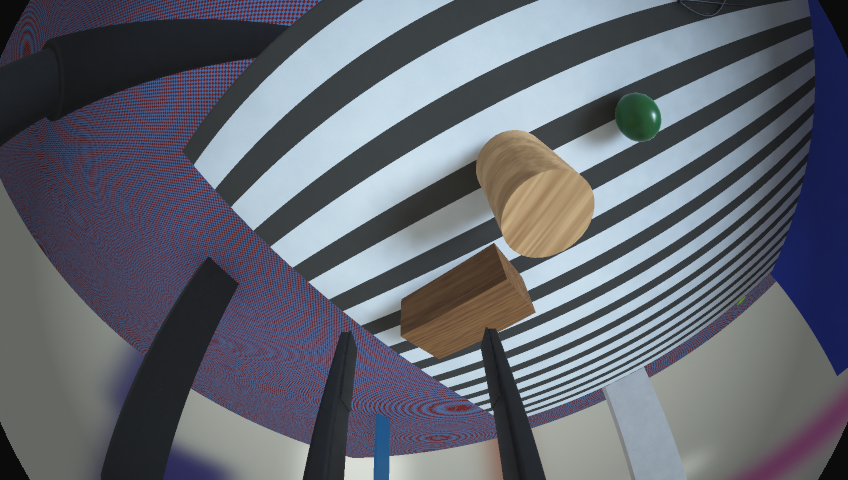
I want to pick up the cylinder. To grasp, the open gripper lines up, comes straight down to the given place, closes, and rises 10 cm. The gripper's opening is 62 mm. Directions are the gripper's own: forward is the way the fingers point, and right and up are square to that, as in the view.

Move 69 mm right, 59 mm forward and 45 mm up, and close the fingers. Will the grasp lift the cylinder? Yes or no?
Yes
